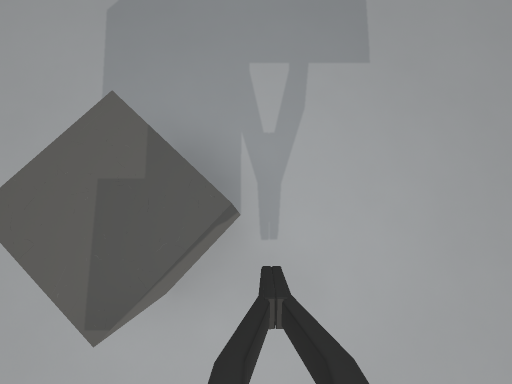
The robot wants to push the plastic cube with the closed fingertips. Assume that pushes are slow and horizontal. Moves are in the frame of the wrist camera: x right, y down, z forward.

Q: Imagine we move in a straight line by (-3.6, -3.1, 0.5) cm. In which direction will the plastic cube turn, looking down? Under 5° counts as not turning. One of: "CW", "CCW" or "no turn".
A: CCW
